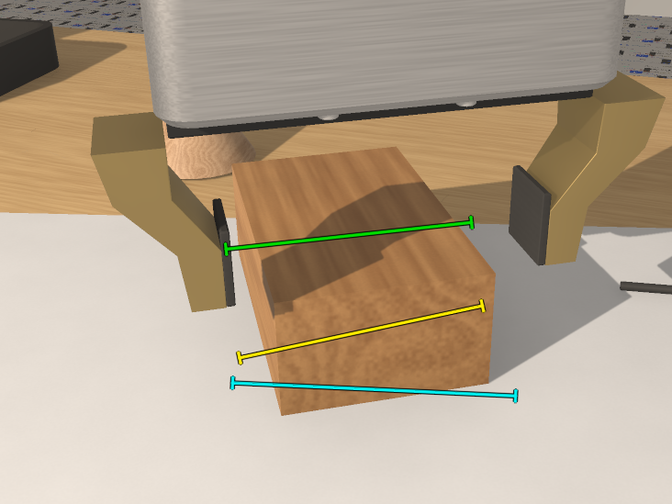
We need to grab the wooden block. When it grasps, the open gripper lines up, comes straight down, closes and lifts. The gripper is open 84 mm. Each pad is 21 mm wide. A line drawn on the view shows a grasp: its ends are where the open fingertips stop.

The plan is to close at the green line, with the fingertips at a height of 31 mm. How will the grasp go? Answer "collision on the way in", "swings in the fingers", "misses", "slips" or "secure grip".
secure grip
